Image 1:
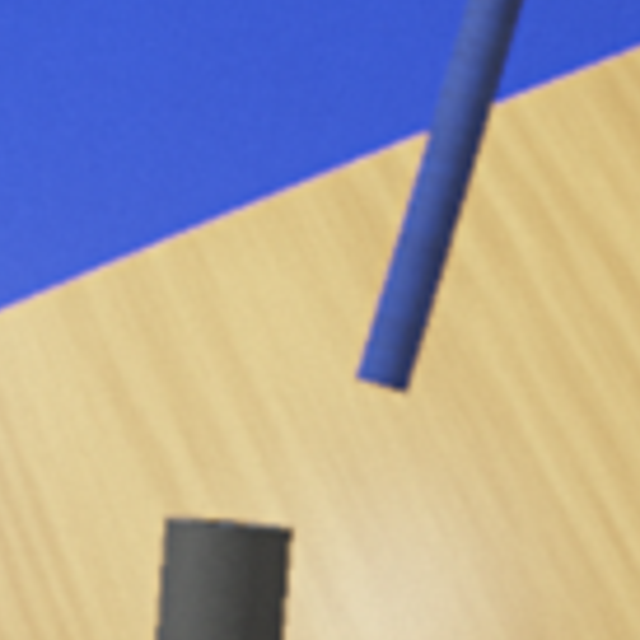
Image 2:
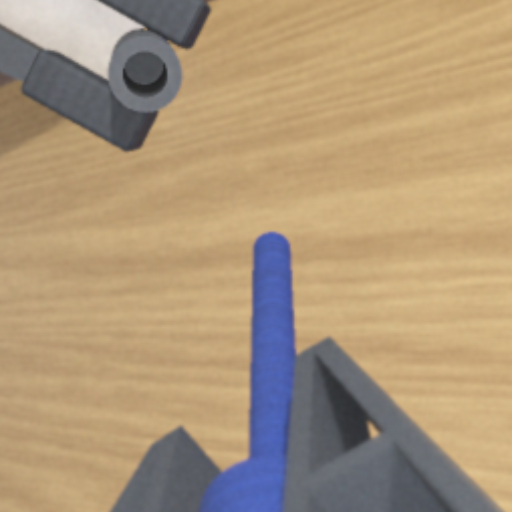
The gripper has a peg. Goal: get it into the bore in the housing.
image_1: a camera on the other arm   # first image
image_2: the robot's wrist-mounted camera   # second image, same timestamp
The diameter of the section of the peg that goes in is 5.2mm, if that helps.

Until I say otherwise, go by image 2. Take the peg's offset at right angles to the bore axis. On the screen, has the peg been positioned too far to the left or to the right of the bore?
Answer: It has been positioned too far to the right.

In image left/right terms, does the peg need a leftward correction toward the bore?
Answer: Yes

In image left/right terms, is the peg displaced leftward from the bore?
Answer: No

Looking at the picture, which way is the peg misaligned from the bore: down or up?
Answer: Down

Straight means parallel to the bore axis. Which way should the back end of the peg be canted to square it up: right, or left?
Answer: It should be canted right.

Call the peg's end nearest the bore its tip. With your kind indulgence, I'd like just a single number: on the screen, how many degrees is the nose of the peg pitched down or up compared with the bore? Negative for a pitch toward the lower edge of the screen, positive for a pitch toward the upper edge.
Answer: +10.6°

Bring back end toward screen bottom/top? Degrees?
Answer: Toward screen top, 10.6°

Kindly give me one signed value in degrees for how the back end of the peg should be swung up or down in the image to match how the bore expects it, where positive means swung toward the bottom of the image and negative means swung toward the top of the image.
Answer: -10.6°
